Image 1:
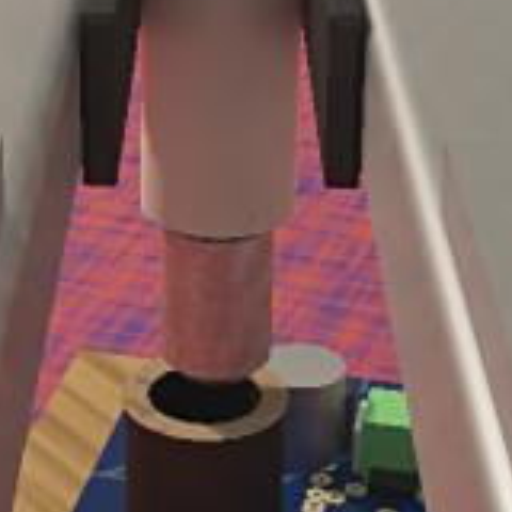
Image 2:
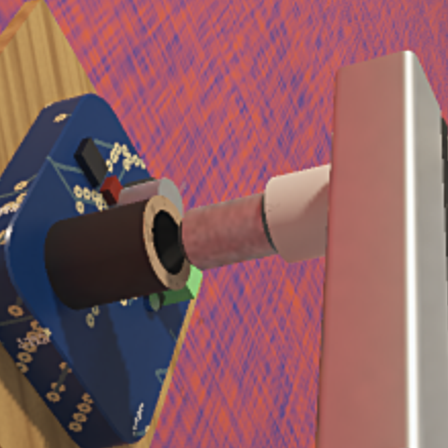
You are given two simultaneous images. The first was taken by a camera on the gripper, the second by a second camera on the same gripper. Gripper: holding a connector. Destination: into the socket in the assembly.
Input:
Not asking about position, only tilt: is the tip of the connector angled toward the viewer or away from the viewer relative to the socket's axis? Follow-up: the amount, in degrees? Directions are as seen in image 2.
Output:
away, 0.3°
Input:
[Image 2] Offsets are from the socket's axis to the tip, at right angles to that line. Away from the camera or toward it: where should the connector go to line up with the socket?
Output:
Toward it
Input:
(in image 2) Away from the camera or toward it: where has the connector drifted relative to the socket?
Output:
Away from it
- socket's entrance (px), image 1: (204, 394)
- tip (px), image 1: (216, 365)
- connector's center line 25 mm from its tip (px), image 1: (220, 67)
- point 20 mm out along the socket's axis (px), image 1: (208, 161)
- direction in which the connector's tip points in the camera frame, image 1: [-0.01, 0.95, 0.32]
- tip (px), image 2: (188, 241)
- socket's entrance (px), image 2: (168, 242)
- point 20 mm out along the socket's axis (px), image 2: (304, 210)
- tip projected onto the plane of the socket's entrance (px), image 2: (171, 245)
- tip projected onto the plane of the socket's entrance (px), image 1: (215, 394)
